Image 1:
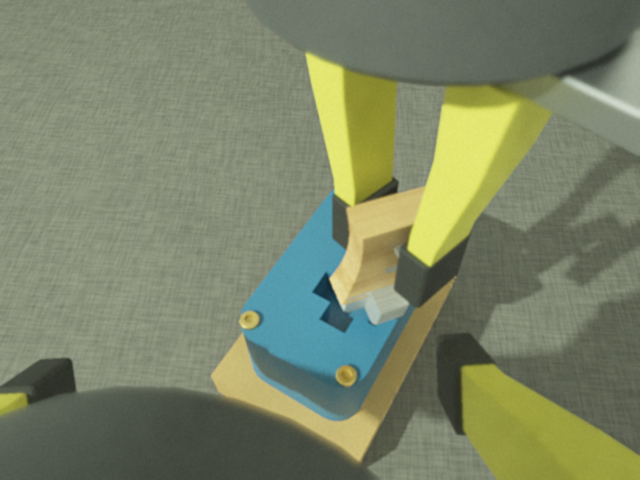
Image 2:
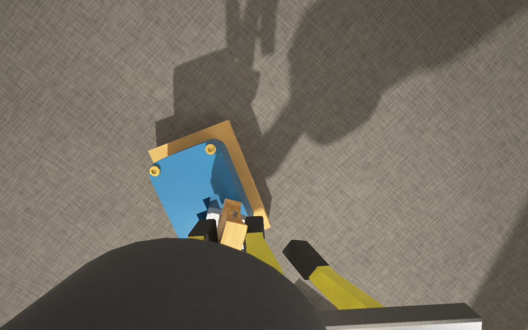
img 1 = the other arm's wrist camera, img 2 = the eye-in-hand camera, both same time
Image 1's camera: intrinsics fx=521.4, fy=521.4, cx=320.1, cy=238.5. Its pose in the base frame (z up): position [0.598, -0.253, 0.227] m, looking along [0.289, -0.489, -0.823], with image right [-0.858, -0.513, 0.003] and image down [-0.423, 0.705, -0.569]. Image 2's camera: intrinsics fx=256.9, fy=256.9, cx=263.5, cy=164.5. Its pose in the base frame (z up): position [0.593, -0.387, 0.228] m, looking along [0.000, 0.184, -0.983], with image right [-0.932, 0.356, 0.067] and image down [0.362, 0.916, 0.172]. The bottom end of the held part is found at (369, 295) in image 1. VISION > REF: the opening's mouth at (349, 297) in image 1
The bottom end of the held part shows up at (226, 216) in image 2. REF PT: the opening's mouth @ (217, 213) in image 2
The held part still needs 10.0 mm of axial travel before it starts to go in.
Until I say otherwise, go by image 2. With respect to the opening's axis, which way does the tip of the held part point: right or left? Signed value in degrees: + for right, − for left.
-5
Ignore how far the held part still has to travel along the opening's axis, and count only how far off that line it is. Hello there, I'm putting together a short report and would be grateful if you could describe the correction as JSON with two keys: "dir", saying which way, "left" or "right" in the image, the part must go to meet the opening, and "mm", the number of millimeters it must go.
{"dir": "left", "mm": 6.4}
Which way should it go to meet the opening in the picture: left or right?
Left
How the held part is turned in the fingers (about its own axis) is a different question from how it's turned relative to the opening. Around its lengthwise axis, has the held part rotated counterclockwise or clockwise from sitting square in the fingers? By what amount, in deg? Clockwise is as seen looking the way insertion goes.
Clockwise, 20 degrees
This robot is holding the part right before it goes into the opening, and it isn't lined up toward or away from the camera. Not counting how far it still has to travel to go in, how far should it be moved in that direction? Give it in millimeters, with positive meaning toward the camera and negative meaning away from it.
-3.9 mm
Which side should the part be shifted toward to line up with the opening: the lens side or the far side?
the far side
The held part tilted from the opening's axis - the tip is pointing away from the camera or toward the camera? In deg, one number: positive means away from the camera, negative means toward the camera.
4
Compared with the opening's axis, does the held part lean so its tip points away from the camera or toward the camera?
Away
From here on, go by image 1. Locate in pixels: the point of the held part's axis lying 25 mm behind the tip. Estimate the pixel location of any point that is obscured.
(384, 259)
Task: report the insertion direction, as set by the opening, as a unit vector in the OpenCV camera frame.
[0.00, 0.57, 0.82]
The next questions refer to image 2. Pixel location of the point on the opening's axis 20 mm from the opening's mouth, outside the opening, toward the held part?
(213, 225)
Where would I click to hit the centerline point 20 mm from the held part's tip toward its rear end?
(227, 227)
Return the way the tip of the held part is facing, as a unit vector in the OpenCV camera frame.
[-0.16, -0.13, 0.98]
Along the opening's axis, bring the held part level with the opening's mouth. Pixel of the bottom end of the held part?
(228, 210)
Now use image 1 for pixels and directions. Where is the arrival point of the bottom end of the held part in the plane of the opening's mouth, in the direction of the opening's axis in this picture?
(367, 308)
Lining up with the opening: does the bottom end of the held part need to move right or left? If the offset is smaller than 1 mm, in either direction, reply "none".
Left
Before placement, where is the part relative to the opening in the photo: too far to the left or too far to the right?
It's too far to the right.
